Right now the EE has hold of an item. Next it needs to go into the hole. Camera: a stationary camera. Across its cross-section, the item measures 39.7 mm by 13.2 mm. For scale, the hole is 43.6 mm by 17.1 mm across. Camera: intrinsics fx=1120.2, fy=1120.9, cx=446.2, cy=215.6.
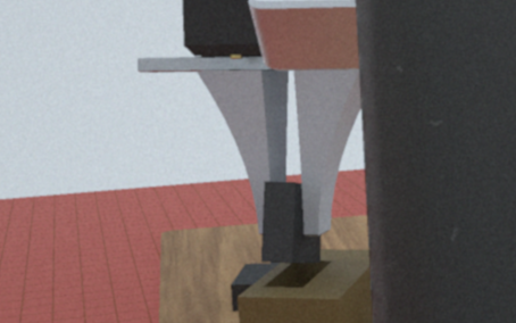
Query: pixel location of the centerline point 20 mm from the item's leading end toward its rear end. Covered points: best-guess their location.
(293, 214)
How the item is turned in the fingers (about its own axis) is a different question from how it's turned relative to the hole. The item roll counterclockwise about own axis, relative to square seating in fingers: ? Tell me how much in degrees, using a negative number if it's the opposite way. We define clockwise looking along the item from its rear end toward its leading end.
0
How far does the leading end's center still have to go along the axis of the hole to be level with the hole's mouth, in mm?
5.0 mm
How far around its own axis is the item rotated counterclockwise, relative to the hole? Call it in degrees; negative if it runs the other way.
0
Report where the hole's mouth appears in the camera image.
(298, 273)
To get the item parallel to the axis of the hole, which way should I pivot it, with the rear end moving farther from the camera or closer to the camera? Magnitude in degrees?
13° closer
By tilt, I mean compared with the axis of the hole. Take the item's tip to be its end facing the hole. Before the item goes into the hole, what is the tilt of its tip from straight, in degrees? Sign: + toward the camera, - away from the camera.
+13°
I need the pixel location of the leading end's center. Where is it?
(291, 262)
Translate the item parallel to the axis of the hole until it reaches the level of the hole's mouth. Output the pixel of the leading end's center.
(292, 273)
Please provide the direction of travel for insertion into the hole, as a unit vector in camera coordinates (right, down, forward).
[0.03, 0.98, 0.21]
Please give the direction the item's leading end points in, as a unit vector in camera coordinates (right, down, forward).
[-0.04, 1.00, -0.02]
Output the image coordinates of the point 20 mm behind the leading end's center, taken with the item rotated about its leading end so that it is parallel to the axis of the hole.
(289, 215)
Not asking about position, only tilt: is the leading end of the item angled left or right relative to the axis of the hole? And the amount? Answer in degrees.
6° left
